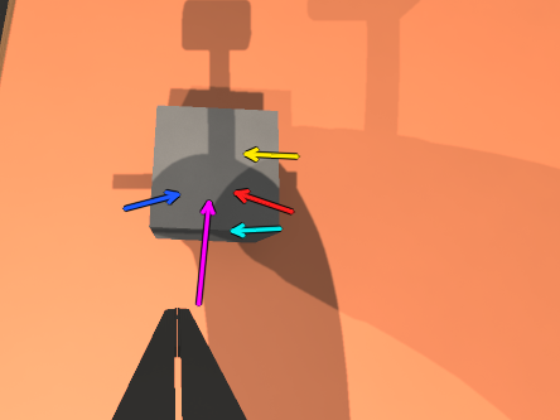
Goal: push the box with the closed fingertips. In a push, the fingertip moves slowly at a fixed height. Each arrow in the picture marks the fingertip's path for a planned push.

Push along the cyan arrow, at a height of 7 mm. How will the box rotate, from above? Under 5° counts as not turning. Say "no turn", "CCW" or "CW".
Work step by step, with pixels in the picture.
The push goes from [279, 228] to [233, 231].
In the picture, it goes mostly left.
The center of mass is at [210, 181]. Projected to the push's height, it's at [207, 190].
The push's line passes below the center of mass.
Pushing left, below the center of mass, turns it clockwise.
Answer: CW
